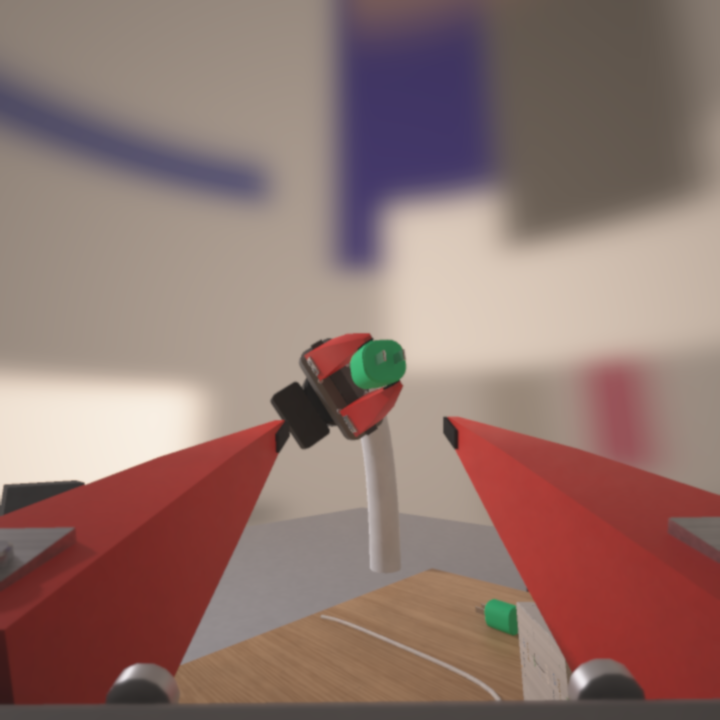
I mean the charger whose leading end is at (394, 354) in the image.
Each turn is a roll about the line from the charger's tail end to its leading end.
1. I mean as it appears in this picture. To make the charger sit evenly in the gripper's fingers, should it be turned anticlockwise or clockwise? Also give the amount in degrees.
26 deg anticlockwise

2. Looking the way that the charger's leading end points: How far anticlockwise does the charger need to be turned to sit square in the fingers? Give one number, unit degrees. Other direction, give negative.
-26

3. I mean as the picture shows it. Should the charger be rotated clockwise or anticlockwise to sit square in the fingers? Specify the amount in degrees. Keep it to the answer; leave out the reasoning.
26 deg anticlockwise

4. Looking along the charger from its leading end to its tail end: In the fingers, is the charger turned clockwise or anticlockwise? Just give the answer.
clockwise
